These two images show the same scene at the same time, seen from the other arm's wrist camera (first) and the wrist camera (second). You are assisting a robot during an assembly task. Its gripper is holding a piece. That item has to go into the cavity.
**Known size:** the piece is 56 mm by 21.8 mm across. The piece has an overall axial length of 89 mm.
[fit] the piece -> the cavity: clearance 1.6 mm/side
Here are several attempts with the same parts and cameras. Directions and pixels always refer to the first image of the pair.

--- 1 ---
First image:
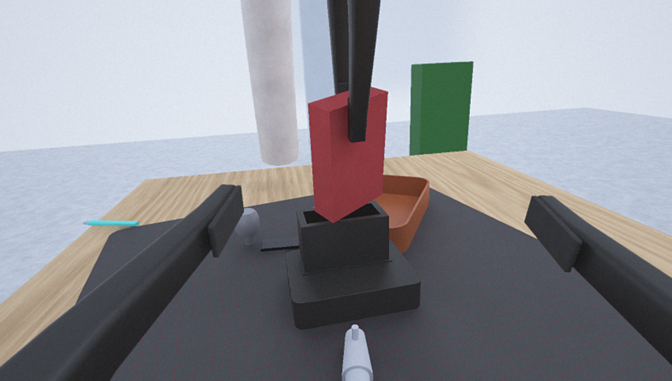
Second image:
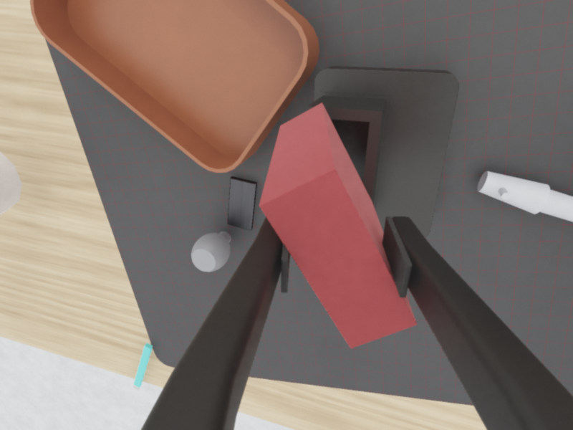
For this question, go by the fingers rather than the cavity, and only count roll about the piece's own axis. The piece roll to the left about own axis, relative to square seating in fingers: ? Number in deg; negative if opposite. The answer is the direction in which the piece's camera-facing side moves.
-30
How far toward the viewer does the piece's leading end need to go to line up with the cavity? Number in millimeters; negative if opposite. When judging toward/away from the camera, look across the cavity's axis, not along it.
6
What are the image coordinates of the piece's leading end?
(349, 202)
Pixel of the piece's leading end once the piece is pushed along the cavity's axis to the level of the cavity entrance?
(349, 209)
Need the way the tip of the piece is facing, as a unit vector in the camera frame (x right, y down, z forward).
[0.02, 0.84, 0.54]
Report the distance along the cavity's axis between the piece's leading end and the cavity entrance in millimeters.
6 mm

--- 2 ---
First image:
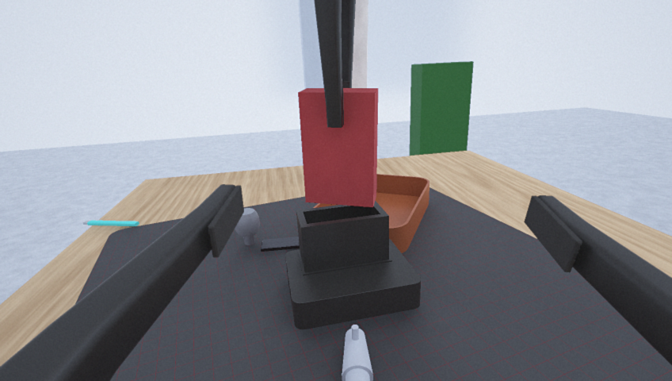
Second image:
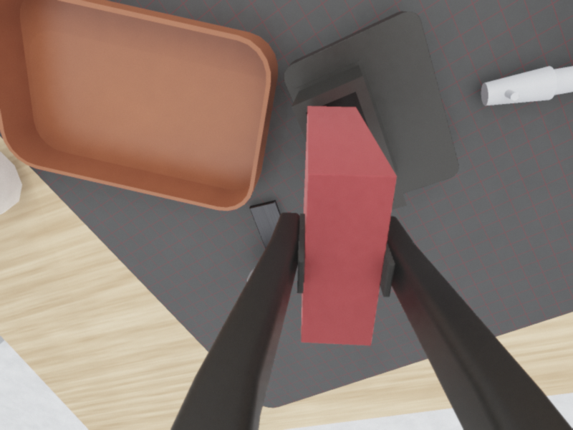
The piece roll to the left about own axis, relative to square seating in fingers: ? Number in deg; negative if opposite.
0
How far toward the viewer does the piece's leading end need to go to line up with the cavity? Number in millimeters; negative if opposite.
12
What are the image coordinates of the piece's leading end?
(341, 199)
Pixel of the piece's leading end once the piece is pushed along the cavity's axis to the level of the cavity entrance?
(341, 207)
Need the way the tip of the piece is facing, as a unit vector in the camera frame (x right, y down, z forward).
[0.03, 0.91, 0.40]
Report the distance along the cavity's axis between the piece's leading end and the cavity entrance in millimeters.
7 mm

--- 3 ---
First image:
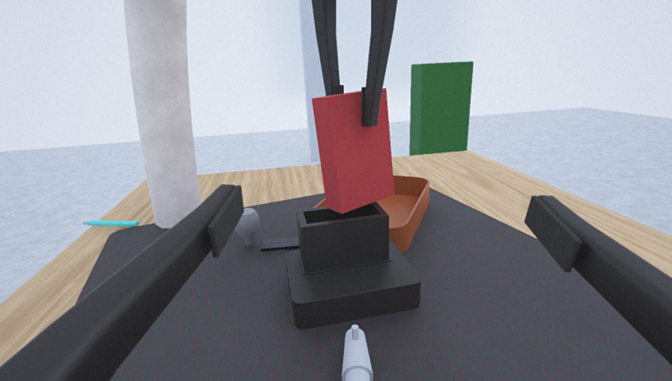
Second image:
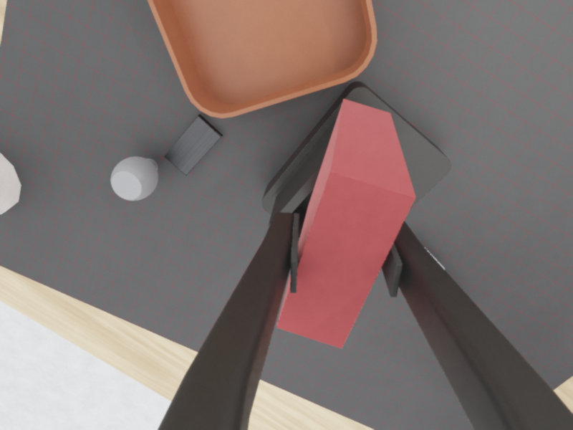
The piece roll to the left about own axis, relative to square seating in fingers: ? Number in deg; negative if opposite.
14
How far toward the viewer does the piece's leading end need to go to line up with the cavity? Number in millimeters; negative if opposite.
14
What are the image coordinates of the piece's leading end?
(361, 201)
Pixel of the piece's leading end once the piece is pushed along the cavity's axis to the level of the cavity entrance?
(361, 205)
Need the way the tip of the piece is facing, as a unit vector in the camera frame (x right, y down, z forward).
[0.12, 0.95, 0.30]
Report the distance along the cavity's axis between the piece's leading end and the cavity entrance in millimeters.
4 mm

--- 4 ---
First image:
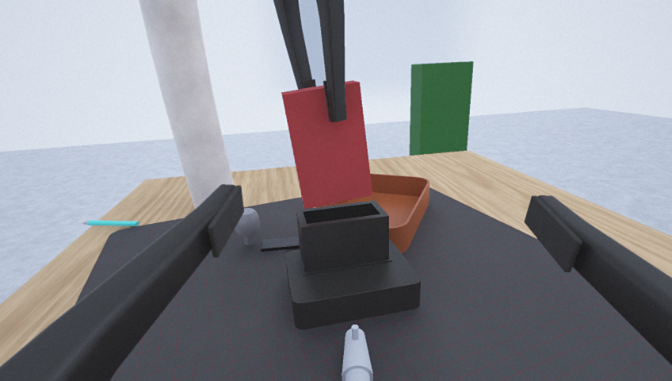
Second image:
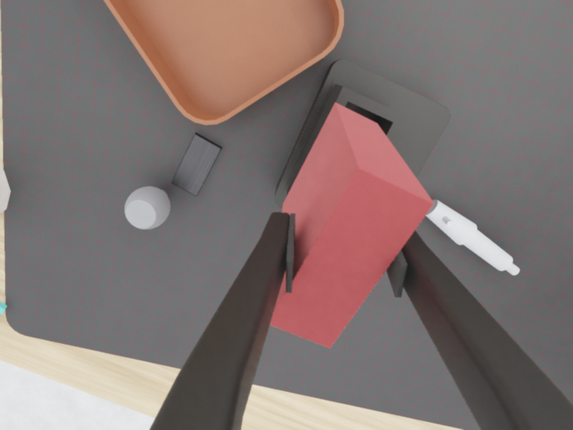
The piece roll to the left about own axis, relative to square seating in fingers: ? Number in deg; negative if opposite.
24
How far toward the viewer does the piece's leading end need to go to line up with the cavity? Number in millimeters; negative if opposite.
9
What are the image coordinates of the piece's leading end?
(336, 197)
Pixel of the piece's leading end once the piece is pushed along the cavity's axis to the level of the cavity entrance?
(337, 208)
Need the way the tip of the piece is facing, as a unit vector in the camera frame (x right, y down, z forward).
[0.14, 0.92, 0.37]
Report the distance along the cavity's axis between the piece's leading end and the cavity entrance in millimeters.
10 mm
